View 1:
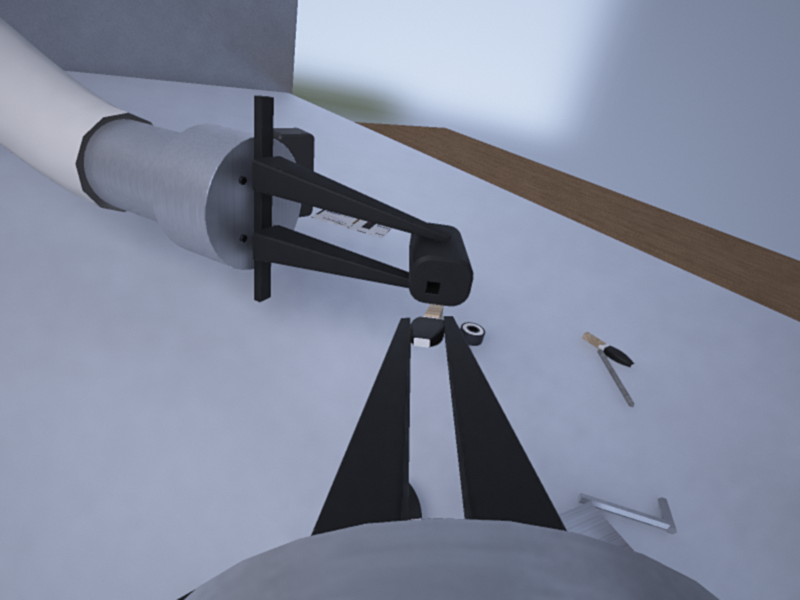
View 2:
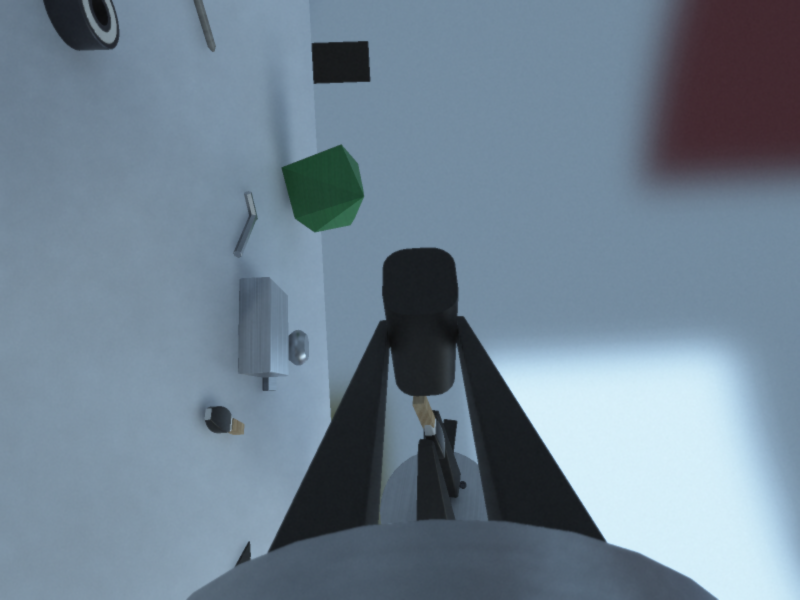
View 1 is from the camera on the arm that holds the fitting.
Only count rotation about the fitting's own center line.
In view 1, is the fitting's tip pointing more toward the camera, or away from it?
Away
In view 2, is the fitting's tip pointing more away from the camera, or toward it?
Toward
